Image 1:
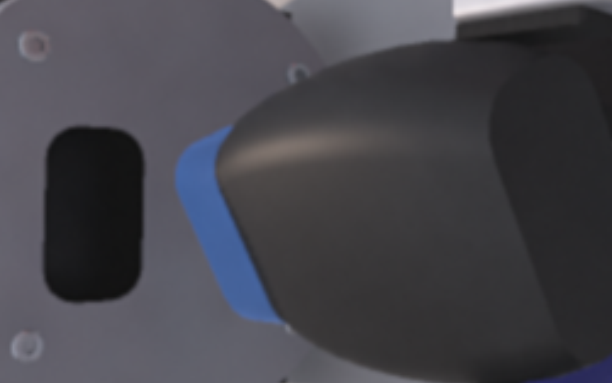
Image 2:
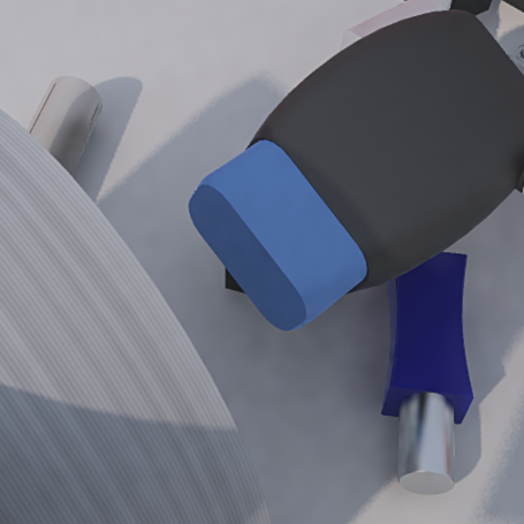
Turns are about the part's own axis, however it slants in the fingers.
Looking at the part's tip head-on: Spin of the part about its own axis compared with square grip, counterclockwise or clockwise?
Clockwise

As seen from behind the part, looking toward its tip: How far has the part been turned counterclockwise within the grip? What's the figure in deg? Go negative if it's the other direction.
26
